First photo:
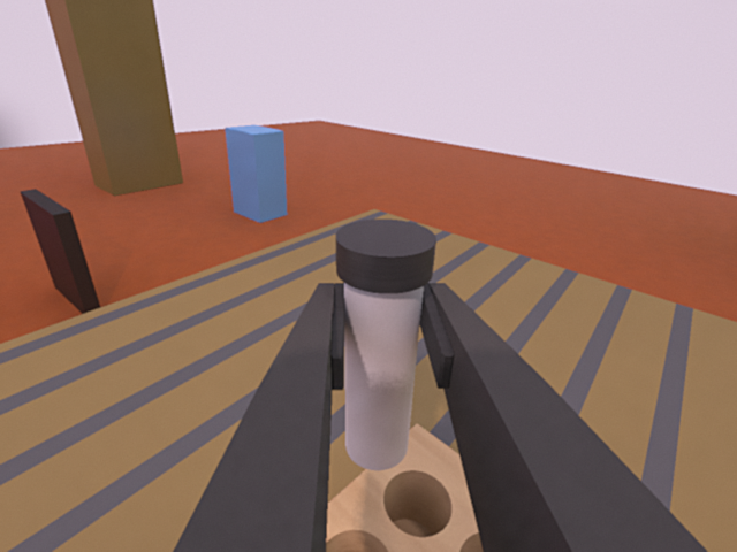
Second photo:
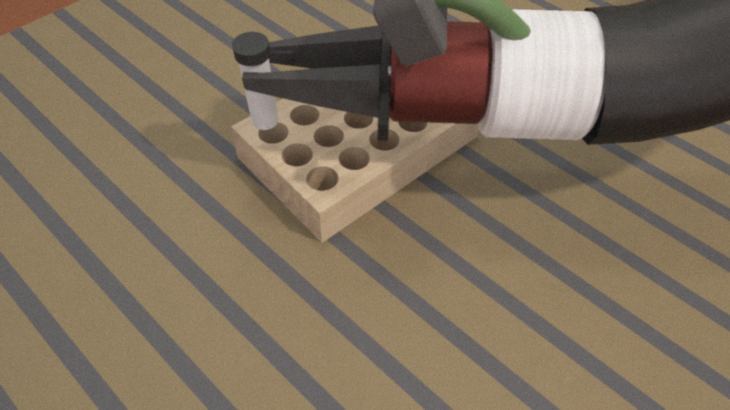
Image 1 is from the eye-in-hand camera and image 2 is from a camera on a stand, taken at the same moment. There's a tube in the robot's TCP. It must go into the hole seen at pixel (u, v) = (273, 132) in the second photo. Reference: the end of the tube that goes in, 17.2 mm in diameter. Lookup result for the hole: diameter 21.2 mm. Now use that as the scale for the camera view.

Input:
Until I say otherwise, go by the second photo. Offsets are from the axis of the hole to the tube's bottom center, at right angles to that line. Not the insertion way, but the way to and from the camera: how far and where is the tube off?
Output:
13.8 mm too close to the camera

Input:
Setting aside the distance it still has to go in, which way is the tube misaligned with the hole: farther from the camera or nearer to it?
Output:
Nearer

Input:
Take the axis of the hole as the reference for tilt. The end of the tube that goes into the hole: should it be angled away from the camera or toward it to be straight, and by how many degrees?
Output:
Toward the camera, 2°

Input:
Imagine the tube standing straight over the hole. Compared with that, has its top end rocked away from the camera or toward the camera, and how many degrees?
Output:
Toward the camera, 2 degrees.

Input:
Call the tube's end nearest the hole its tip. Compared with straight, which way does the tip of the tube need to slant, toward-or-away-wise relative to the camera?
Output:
Toward the camera

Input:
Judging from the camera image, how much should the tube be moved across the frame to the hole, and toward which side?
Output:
4.0 mm toward the right

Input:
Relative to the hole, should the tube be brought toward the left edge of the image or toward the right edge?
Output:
It should be brought toward the right edge.

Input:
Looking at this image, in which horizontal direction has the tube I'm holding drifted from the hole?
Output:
To the left.
